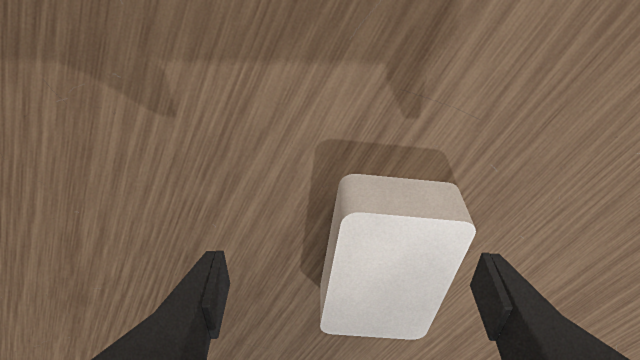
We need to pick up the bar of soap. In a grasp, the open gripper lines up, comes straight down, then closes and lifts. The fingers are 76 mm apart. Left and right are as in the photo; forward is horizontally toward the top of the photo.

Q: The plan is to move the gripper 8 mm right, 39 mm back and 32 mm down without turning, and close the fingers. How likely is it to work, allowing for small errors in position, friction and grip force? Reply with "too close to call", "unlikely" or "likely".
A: too close to call

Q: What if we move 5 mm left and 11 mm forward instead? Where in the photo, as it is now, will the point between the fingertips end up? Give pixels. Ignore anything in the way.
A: (335, 243)

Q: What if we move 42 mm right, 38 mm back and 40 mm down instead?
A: (437, 254)

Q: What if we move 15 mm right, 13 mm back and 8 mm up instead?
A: (399, 317)

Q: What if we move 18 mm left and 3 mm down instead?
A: (294, 259)

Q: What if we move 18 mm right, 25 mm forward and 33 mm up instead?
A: (455, 312)
